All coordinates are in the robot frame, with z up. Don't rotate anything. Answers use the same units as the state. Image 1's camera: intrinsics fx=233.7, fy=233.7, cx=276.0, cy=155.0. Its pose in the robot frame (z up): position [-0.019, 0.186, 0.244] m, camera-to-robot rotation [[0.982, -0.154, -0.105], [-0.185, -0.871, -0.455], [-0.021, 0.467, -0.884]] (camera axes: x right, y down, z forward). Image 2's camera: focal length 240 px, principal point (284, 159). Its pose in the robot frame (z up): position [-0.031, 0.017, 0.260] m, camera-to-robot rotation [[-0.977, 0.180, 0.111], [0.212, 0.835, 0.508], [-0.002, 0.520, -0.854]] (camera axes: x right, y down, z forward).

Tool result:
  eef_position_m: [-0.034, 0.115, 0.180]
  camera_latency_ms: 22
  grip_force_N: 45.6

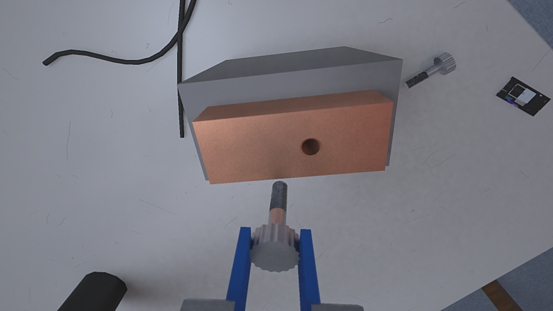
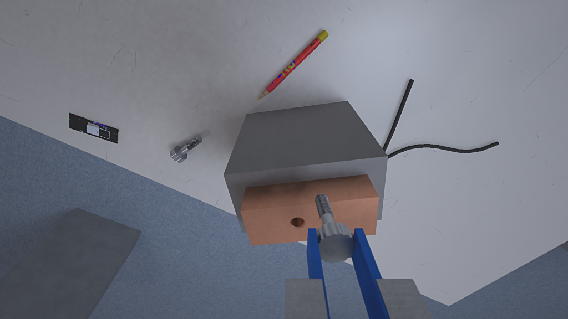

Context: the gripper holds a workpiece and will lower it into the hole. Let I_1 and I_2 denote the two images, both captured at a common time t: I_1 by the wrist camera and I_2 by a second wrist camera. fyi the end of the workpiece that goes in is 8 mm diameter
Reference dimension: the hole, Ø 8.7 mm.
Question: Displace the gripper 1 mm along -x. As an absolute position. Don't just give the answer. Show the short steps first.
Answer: Now at [-0.034, 0.115, 0.180]
Move by [-0.001, 0.000, 0.000]
x: -0.034 - 0.001 = -0.035
y: 0.115 + 0.000 = 0.115
z: 0.180 + 0.000 = 0.180
Answer: [-0.035, 0.115, 0.180]
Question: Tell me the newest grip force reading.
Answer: 45.6 N
